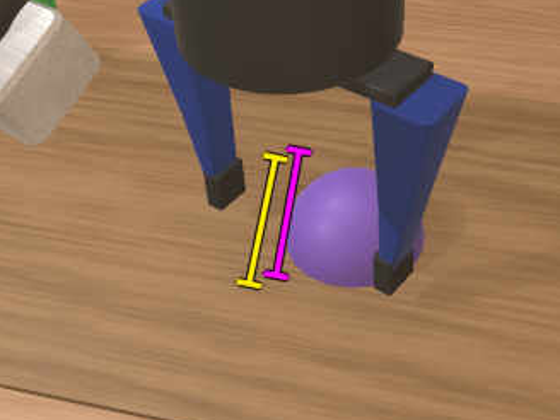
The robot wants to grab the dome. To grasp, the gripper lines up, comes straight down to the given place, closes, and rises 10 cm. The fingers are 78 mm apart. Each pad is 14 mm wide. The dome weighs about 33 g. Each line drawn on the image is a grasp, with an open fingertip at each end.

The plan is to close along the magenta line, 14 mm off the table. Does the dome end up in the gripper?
No
